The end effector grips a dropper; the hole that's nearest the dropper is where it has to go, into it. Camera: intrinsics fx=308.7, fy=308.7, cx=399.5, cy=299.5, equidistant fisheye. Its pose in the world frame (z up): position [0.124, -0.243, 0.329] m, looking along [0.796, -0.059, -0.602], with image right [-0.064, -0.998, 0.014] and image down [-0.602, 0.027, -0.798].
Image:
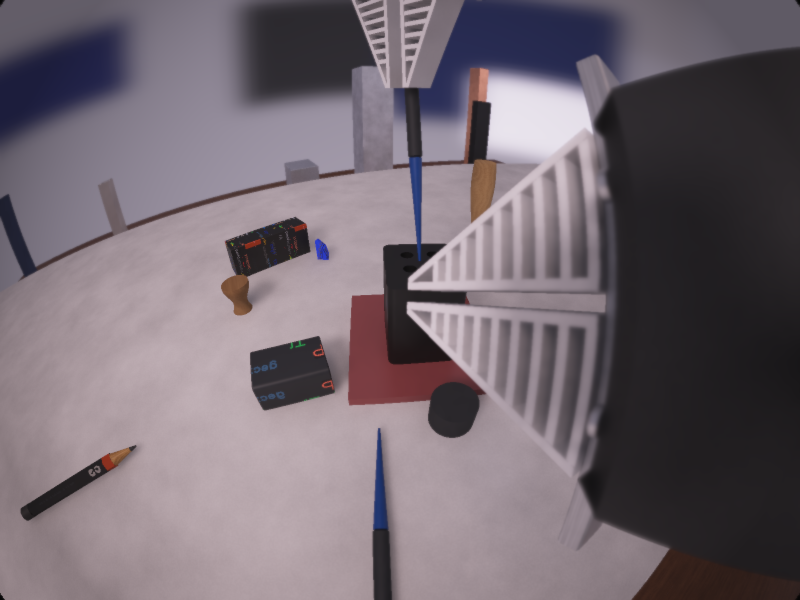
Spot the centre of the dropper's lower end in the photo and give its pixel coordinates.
[419, 260]
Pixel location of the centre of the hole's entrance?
[410, 268]
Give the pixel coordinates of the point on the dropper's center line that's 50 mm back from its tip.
[415, 162]
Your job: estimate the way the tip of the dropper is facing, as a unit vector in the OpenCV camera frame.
[0.05, 0.94, 0.34]
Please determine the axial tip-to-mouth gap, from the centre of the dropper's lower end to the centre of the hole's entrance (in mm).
5.4 mm
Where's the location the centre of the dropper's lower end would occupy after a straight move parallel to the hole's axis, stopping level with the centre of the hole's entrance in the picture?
[419, 269]
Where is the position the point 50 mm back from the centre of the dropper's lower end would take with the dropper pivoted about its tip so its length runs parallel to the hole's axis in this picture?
[424, 164]
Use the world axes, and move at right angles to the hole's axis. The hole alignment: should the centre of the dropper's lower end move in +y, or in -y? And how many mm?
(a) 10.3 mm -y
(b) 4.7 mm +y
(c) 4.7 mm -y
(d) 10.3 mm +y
b
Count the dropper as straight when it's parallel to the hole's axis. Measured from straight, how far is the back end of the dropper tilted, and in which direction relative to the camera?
17°, away from the camera
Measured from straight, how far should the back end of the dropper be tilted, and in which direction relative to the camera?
17°, toward the camera
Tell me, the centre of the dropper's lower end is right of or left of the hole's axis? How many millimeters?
right, 4.8 mm
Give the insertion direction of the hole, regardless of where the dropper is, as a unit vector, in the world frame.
[0.00, 0.00, -1.00]
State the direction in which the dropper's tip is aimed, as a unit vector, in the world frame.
[-0.30, -0.04, -0.95]
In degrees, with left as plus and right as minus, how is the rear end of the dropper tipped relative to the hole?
+5°
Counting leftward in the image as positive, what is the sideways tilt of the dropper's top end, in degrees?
5°
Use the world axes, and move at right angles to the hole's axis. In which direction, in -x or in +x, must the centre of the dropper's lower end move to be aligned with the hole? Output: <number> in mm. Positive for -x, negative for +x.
-1.1
